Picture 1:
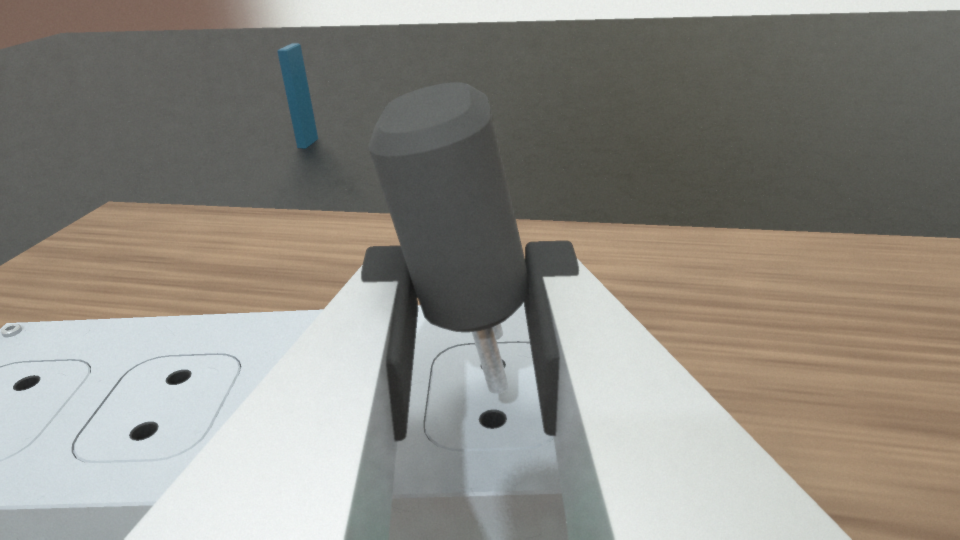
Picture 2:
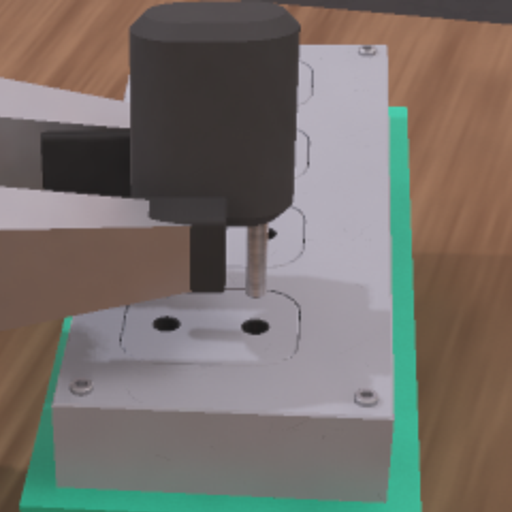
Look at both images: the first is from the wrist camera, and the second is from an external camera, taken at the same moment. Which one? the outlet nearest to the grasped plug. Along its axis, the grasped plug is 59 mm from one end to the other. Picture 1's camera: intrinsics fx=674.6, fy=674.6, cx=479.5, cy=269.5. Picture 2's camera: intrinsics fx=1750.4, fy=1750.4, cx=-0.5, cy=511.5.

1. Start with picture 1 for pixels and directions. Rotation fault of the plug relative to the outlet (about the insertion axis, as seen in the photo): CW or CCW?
CCW

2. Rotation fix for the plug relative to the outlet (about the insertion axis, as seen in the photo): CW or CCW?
CW

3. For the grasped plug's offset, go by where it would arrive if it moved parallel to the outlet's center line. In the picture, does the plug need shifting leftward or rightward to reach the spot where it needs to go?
It needs shifting leftward.

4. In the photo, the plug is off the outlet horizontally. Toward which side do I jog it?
The left side

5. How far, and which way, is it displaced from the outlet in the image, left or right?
1.3 mm right

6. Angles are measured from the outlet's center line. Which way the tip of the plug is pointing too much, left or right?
It points too much to the right.

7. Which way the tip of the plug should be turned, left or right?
It should be turned to the left.

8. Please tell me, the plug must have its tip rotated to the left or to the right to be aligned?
To the left.
